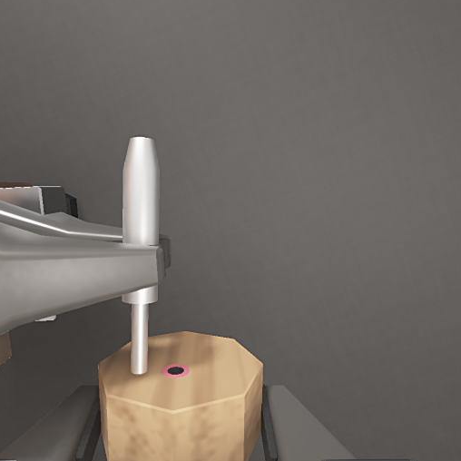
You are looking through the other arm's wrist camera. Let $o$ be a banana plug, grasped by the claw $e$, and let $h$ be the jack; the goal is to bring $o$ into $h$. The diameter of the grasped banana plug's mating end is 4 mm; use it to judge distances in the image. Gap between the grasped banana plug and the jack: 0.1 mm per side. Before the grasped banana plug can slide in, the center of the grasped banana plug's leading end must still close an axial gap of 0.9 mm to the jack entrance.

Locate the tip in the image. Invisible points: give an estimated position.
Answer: [139, 372]
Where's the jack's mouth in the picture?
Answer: [175, 370]
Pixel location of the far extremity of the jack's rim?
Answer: [175, 366]
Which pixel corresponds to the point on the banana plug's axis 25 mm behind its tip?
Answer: [140, 270]
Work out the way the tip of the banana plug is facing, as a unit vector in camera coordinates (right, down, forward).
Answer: [-0.03, 1.00, 0.07]
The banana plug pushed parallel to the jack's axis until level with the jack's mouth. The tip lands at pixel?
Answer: [139, 376]
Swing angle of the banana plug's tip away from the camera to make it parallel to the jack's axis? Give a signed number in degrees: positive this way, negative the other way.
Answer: 4
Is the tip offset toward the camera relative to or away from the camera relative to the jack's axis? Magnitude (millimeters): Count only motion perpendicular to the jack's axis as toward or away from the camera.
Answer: 1 mm toward
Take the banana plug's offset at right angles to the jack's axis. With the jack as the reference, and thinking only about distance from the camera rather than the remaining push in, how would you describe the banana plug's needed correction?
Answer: Further from the camera
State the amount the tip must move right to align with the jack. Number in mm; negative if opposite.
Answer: 9
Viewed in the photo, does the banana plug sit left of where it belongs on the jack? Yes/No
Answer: Yes
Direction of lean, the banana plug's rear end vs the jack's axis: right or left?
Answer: Right
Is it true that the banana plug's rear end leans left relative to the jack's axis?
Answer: No
